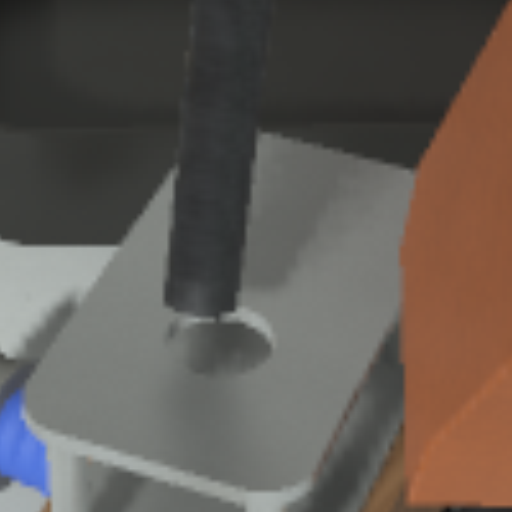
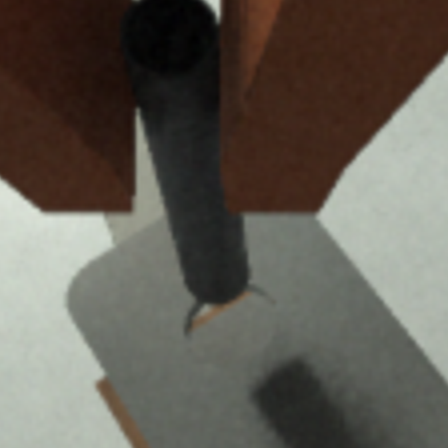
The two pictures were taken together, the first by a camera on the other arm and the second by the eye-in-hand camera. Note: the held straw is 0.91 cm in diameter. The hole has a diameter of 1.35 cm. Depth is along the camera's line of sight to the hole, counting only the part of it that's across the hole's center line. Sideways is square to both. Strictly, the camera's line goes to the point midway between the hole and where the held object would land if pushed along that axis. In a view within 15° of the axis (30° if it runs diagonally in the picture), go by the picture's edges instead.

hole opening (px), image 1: x=220, y=339
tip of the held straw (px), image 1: x=200, y=302
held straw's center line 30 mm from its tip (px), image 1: x=226, y=66
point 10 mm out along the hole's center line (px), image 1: x=221, y=279
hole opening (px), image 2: x=230, y=322
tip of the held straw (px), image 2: x=216, y=274
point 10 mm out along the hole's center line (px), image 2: x=212, y=286
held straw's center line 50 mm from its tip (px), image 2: x=188, y=130
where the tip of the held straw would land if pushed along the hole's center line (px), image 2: x=231, y=303
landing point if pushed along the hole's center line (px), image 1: x=199, y=349
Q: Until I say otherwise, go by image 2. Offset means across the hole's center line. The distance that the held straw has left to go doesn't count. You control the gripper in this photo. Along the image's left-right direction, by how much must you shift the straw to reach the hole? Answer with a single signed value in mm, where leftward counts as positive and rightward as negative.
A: +1 mm
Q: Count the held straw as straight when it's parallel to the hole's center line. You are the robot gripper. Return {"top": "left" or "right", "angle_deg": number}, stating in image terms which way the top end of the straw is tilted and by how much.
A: {"top": "right", "angle_deg": 4}
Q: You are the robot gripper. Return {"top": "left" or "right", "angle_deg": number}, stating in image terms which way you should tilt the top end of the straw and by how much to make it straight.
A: {"top": "left", "angle_deg": 4}
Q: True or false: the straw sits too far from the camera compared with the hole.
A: True
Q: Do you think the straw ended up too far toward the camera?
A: No
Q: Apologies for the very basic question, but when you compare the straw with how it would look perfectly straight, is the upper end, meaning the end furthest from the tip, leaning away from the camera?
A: No
